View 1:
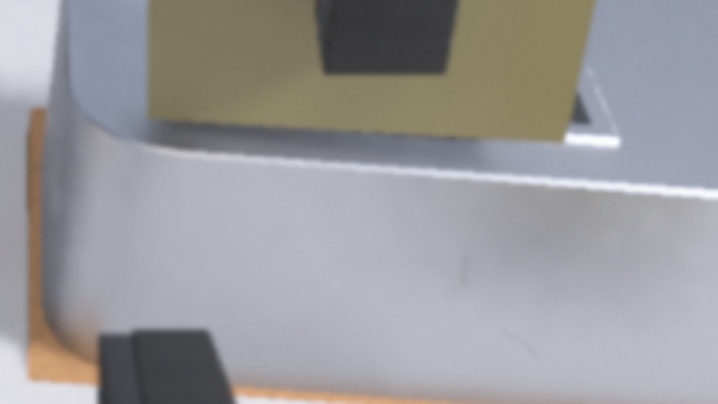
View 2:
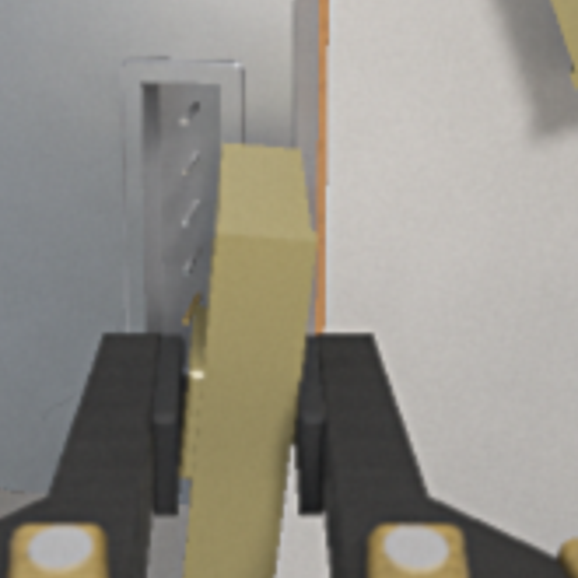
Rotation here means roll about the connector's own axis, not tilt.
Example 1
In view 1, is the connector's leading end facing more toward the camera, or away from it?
Away
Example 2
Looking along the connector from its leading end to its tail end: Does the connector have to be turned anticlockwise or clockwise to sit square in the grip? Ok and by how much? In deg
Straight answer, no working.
Clockwise, 5°
